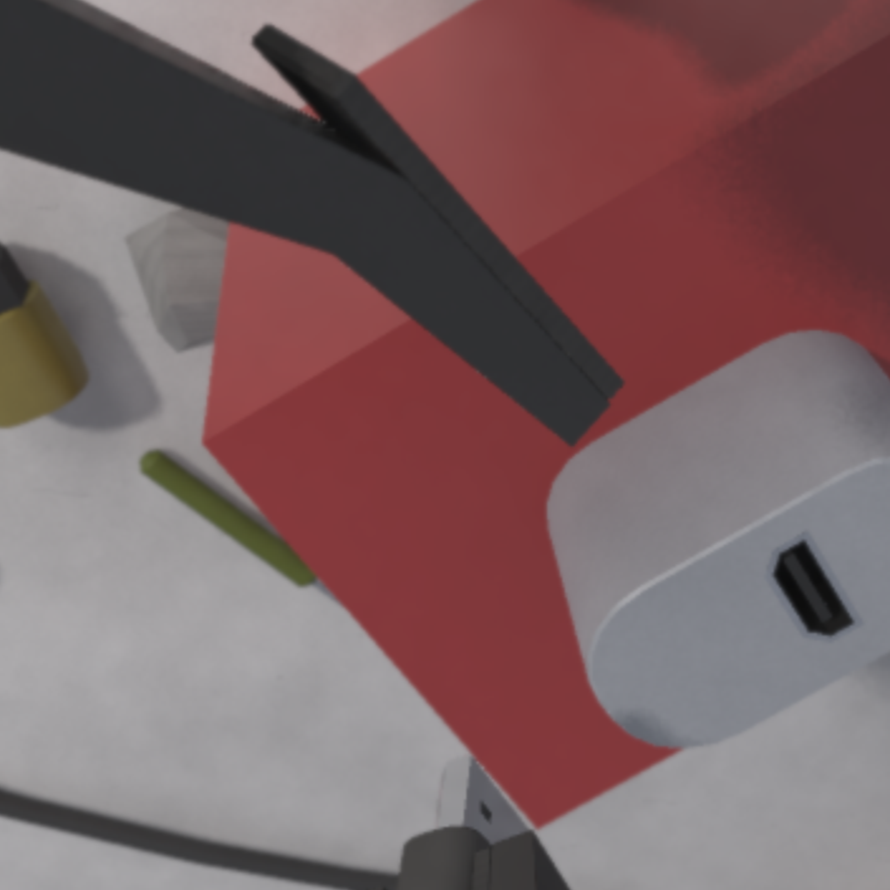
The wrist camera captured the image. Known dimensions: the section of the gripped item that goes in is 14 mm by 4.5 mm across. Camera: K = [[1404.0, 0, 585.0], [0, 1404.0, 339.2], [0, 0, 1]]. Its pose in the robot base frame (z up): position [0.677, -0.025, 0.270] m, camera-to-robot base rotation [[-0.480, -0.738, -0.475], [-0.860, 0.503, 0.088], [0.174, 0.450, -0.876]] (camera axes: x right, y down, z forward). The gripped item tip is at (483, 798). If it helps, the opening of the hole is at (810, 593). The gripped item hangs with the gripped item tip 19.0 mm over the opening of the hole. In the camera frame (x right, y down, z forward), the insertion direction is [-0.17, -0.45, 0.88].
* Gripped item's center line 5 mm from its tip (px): (478, 841)
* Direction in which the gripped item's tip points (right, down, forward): [0.03, -0.58, 0.81]
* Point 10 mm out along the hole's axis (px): (838, 648)
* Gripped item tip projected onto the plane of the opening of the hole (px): (464, 675)
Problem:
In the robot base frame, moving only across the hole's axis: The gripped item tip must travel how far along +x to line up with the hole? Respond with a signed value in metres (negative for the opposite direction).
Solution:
-0.0143
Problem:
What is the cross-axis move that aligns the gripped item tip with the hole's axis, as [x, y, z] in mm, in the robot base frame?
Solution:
[-14.3, -38.3, 0.0]
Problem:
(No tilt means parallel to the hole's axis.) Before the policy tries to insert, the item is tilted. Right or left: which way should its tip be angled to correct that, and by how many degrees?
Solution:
Left, 13.6 degrees
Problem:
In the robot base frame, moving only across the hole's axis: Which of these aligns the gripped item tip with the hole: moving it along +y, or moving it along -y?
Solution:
-y
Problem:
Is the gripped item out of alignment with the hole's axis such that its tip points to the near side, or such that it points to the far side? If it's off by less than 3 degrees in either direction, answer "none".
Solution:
Near side
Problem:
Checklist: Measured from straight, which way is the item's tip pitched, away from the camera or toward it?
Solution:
The tip is pitched 5.4° toward the camera.
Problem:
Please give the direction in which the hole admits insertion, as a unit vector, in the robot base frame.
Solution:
[0.00, 0.00, -1.00]
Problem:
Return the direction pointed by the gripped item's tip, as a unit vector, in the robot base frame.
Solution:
[0.03, -0.25, -0.97]
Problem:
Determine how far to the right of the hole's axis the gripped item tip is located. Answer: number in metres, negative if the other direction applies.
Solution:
-0.0406
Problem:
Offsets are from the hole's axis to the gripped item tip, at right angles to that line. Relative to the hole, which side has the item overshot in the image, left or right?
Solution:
Left
